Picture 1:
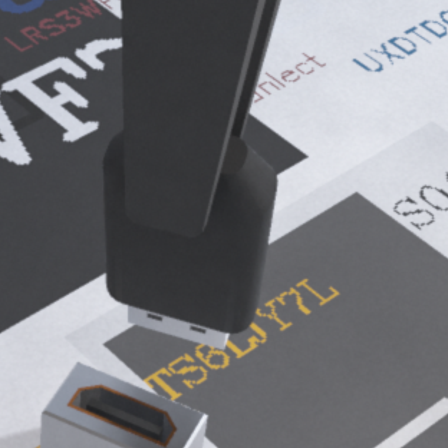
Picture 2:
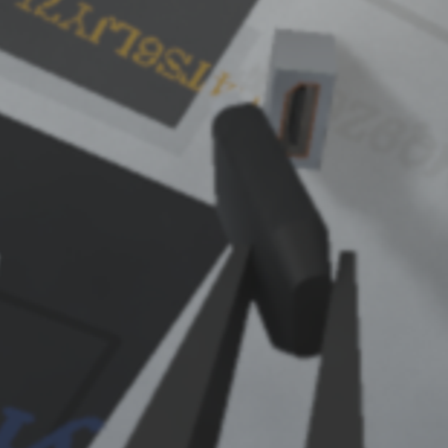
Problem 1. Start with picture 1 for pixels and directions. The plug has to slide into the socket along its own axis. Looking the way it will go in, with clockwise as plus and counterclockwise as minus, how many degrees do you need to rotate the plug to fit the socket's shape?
+9°

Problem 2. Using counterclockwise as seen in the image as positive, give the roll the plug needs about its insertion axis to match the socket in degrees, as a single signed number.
-9

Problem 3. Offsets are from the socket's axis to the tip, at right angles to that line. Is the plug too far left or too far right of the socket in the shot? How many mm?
Right, 6.2 mm

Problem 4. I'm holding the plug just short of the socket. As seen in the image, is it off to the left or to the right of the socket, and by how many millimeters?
To the right, 6.2 mm

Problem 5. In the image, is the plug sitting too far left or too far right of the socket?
Right

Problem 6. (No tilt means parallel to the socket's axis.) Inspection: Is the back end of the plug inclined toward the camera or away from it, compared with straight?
The back end is inclined 17° toward the camera.

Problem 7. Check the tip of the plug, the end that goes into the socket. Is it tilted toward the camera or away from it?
Away from it

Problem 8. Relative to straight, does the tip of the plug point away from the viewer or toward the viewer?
away

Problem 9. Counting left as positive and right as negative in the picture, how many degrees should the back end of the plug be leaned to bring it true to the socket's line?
-2°

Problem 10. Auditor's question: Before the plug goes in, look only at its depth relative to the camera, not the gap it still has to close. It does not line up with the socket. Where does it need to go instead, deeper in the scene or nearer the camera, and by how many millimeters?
Nearer the camera, 10.9 mm

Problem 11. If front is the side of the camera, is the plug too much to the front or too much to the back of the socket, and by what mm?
Too much to the back, 10.9 mm.
